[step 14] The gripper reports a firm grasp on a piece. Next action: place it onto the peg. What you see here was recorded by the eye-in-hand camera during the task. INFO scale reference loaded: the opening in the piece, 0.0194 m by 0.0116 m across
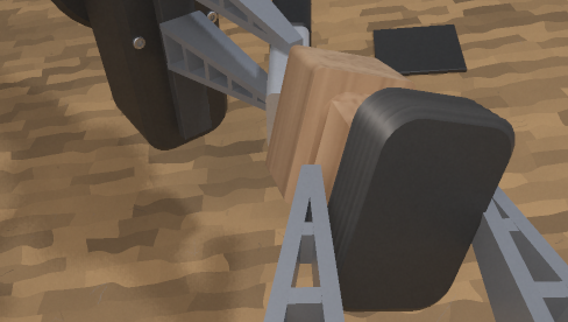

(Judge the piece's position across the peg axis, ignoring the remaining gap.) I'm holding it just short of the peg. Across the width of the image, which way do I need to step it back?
To the left.
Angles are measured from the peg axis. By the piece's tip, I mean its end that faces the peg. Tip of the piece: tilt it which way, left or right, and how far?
17° to the right
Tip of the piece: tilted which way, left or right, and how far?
17° to the left
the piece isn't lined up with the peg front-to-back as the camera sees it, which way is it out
forward, toward the camera
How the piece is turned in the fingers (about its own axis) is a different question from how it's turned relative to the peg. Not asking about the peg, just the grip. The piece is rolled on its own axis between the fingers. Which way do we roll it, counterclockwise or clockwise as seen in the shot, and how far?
Counterclockwise, 12°
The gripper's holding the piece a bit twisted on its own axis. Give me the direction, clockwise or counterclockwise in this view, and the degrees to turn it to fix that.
Counterclockwise, 12°
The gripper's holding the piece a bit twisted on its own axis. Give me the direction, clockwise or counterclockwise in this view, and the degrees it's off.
Clockwise, 12°
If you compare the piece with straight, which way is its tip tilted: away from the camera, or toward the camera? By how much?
Away from the camera, 15 degrees
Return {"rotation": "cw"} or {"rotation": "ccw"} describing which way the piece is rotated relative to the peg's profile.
{"rotation": "cw"}
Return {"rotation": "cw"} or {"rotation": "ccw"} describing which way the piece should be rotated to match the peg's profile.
{"rotation": "ccw"}
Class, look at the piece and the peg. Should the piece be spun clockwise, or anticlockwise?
anticlockwise
